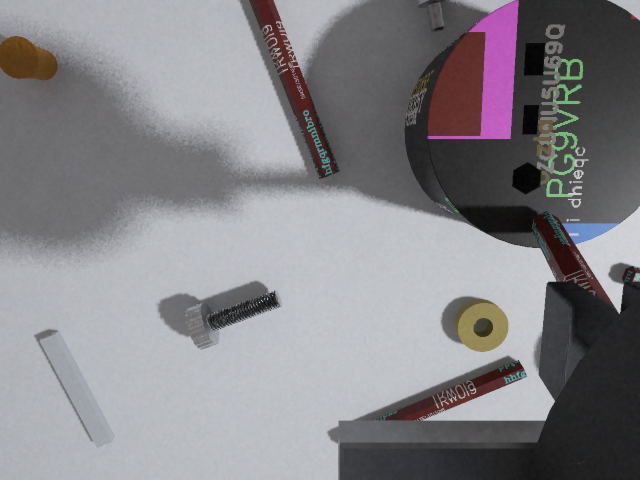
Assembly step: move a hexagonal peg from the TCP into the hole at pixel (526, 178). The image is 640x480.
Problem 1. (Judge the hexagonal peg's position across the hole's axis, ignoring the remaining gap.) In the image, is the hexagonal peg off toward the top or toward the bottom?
Bottom

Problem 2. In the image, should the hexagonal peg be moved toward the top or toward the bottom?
Top

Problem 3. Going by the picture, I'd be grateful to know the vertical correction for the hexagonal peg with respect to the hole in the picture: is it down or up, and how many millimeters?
Up, 13.4 mm

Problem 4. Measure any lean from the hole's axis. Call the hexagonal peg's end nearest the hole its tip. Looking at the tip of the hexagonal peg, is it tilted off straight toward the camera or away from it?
Away

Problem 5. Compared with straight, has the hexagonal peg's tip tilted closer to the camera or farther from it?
Farther from the camera.

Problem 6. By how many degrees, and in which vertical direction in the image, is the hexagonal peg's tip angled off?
15.0° up

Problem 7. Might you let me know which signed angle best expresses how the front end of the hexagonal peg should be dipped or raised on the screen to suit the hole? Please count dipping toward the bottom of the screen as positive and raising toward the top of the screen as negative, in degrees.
+15.0°

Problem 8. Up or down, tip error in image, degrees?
Up 15.0°

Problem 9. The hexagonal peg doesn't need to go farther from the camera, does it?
No, it doesn't.

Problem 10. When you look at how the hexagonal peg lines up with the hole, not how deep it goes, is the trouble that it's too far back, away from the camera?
Yes

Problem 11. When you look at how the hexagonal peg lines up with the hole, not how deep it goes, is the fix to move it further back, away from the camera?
No
